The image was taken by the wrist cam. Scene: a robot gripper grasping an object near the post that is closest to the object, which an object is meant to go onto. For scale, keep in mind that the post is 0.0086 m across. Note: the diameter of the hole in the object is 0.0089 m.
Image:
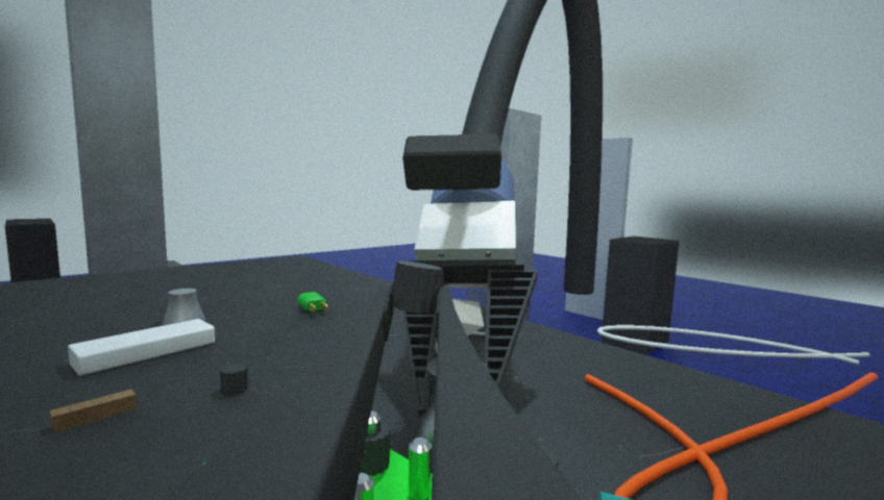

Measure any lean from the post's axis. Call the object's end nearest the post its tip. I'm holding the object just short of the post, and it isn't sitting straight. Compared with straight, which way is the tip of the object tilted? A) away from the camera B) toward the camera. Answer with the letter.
B
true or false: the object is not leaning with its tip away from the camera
true
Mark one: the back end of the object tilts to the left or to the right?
right
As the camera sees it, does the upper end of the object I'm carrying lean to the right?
Yes
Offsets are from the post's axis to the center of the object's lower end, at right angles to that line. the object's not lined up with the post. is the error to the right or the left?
to the left
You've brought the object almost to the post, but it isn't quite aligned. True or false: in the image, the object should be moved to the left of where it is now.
False
